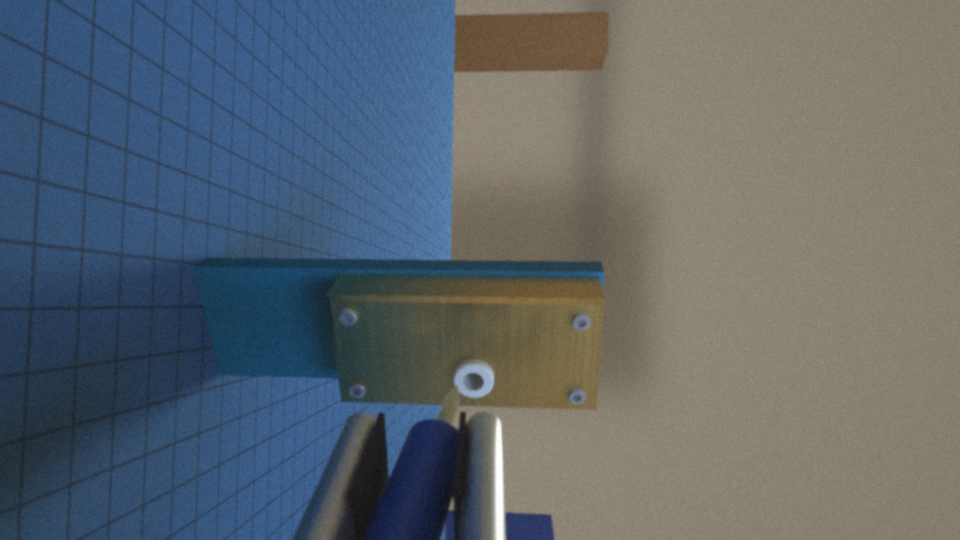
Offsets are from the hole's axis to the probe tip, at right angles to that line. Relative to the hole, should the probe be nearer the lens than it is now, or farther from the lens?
Farther

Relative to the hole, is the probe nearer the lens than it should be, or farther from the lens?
Nearer

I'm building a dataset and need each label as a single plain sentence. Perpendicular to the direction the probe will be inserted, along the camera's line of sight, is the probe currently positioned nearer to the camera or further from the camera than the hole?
It is positioned nearer to the camera.

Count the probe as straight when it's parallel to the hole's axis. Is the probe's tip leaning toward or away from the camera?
It's leaning toward the camera.

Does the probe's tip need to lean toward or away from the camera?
It needs to lean away from the camera.

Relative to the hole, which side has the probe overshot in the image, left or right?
Left

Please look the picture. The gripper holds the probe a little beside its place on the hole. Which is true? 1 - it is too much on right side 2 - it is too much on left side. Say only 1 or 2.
2

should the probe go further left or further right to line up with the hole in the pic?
further right

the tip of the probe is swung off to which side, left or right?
right

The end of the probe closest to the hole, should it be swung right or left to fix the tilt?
It should be swung left.

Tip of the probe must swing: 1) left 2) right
1
